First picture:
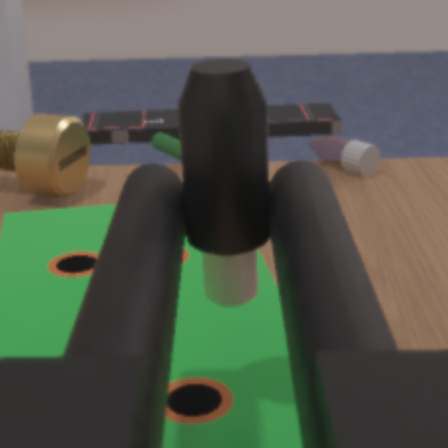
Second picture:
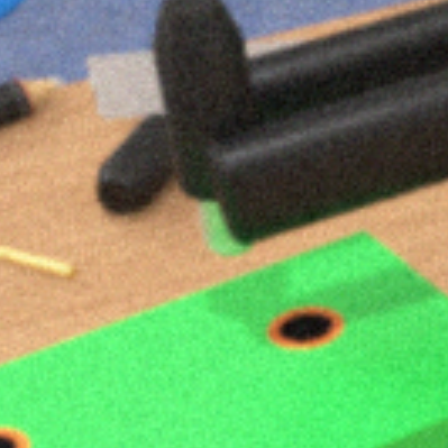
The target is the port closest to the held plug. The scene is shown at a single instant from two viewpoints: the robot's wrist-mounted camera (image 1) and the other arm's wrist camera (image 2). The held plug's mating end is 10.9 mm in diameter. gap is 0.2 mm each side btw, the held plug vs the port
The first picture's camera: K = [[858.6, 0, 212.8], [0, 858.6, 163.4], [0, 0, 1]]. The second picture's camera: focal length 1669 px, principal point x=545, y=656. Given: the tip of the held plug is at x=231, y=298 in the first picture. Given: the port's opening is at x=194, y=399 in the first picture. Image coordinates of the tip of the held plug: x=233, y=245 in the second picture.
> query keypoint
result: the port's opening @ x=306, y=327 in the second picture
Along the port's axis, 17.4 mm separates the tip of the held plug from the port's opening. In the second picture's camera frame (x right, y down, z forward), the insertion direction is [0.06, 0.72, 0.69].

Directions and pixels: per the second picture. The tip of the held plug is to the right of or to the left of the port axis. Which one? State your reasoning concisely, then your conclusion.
Tip at x=233, y=245, port at x=306, y=327
Gap along the axis ≈ 17.4 mm
Pushed straight in, it lands at x=249, y=322
Its miss has a component of 54.7 px left
Scale that way ≈ 4.95 px/mm
Offset = 54.7 / 4.95 = 11.1 mm
So: left
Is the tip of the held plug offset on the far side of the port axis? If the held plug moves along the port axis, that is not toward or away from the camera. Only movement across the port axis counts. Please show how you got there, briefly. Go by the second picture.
The second picture: tip at x=233, y=245, port at x=306, y=327
The first picture: tip at x=231, y=298, port at x=194, y=399
Let g be the gap along the axis, d the offset away from the second picture's camera, and s the offset to the right in the second picture
s ≈ -11.0 mm
In the second picture it looks 17.8 mm out along the axis: 0.85 g + 0.52 d + 0.01 s = 17.8
In the first picture it looks 8.4 mm across the axis (right is positive): 0.97 d - 0.26 s = 8.4
Solving: g = 17.6 mm, d = 5.7 mm
So: yes
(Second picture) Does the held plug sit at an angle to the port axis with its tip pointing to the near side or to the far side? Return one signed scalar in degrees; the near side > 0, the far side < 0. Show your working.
Tip at x=233, y=245
30 mm back along its center line: x=208, y=101
If it were straight, that would be at x=203, y=100
The difference has a component of 1.2 px to the near side
At about 2.33 px/mm, that's 1.2 / 2.33 = 0.5 mm
Its rear end leans asin(0.5 / 30) = 1° that way, so its tip points to the far side
So: -1
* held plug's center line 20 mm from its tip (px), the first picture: x=227, y=208
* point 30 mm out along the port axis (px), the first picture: x=188, y=263
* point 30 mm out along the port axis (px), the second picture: x=281, y=192
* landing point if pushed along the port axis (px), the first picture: x=233, y=372
